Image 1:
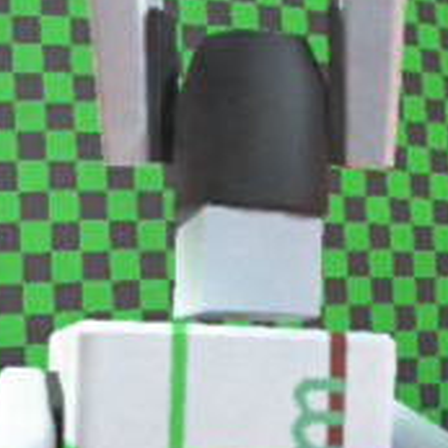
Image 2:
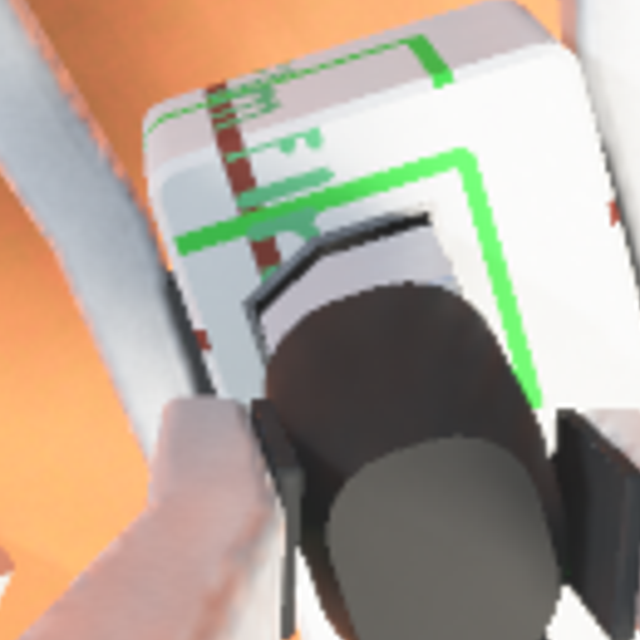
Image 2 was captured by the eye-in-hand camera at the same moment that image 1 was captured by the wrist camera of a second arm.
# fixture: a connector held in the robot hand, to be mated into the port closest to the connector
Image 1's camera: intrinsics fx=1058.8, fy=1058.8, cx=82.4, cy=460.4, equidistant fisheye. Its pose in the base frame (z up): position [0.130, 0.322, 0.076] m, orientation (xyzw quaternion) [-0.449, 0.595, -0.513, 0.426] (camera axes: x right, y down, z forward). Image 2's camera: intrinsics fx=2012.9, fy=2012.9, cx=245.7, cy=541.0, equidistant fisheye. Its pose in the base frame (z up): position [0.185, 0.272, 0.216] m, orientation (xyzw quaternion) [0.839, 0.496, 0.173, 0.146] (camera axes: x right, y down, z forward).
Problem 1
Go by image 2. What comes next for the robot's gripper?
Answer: It's lined up and straight, so guide it straight in.
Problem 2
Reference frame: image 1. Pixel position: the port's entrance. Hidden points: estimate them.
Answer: (245, 332)
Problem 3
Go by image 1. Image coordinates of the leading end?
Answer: (246, 317)
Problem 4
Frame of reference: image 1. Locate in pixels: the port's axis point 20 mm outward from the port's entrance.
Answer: (249, 162)
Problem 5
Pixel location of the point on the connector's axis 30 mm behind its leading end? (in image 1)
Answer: (250, 66)
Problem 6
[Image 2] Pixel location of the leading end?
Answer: (374, 365)
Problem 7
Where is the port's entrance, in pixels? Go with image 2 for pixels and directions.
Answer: (371, 356)
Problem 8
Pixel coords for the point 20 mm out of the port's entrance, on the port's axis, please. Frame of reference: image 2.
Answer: (411, 466)
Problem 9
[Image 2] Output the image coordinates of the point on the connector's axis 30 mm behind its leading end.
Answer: (440, 548)
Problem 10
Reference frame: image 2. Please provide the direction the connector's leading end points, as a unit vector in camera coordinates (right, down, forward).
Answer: [-0.08, -0.45, 0.89]
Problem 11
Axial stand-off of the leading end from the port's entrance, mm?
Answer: 2 mm
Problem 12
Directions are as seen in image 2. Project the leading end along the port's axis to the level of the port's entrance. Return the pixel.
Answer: (371, 356)
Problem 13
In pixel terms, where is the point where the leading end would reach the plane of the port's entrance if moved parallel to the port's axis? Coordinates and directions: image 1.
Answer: (245, 332)
